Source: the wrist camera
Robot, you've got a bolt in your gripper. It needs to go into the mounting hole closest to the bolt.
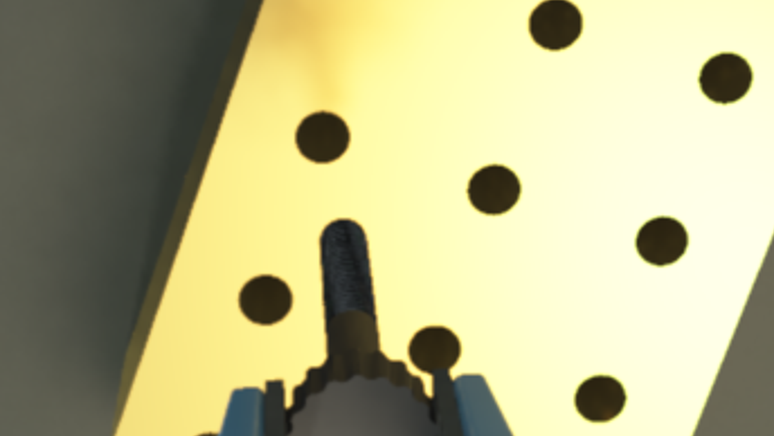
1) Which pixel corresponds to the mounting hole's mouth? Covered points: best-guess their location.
[322, 137]
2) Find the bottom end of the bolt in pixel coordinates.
[343, 239]
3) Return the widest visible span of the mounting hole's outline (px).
57 px
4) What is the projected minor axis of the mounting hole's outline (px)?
53 px
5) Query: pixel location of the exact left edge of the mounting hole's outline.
[294, 140]
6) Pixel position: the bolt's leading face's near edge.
[341, 216]
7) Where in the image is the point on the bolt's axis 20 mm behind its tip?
[352, 336]
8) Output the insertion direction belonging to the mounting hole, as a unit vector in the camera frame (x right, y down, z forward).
[-0.04, -0.18, 0.98]
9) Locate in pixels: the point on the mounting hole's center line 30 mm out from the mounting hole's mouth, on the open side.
[331, 254]
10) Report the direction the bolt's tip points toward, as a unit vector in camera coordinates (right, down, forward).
[-0.04, -0.18, 0.98]
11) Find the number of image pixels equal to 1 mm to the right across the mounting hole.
9.0
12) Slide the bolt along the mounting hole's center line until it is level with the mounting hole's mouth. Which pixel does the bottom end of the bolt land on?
[336, 162]
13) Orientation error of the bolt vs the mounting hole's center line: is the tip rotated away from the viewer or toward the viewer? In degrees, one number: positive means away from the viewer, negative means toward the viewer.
0
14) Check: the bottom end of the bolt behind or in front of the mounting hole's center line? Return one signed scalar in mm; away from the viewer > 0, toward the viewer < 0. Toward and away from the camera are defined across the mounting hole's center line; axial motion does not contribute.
3
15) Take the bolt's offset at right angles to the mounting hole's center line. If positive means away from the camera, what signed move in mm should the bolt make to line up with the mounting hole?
-3 mm
